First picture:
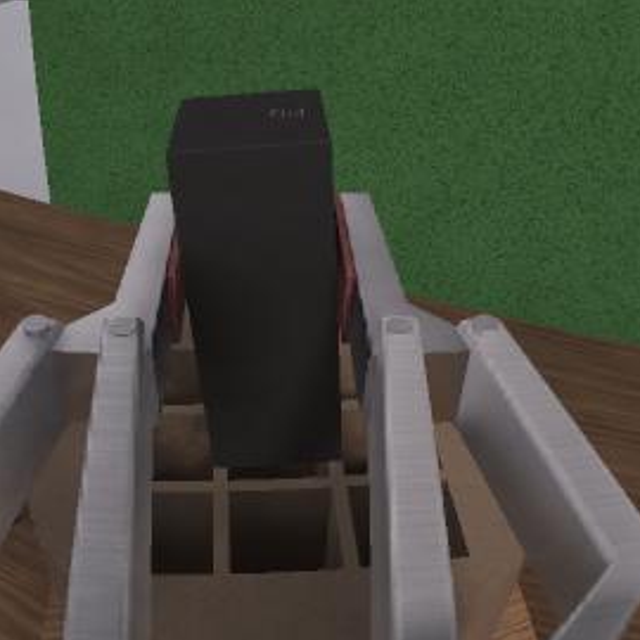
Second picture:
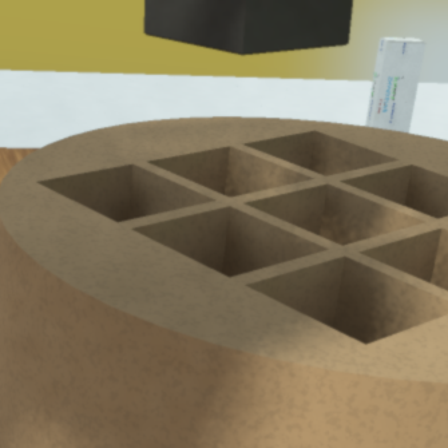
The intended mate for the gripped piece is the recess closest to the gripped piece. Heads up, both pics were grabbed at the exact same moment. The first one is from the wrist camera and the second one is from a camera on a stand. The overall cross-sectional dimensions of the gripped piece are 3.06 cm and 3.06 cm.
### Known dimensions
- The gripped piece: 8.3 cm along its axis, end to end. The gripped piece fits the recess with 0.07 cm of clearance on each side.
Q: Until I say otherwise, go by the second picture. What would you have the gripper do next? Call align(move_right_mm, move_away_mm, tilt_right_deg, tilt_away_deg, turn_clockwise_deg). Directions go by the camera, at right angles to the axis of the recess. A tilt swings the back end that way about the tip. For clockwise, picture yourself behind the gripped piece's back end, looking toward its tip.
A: align(1.9, -1.4, 3, -3, -2)
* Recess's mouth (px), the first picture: (283, 529)
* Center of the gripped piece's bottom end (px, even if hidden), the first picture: (277, 423)
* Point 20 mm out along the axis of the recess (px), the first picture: (284, 485)
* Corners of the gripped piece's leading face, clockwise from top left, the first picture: (221, 389), (330, 382), (339, 460), (216, 468)
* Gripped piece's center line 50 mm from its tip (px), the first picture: (261, 257)
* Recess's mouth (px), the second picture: (229, 239)
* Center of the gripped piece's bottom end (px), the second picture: (245, 40)
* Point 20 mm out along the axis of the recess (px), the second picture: (240, 153)
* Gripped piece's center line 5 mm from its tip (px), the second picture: (246, 16)
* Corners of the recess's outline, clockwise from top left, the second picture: (130, 228), (229, 206), (329, 249), (229, 277)
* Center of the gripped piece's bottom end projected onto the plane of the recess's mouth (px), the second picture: (221, 235)
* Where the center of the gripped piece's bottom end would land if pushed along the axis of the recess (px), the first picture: (275, 530)

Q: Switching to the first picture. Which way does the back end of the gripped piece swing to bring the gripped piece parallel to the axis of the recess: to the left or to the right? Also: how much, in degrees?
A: Right, 4°

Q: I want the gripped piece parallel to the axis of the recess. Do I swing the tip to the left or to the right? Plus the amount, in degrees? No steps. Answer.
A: Left, 4°
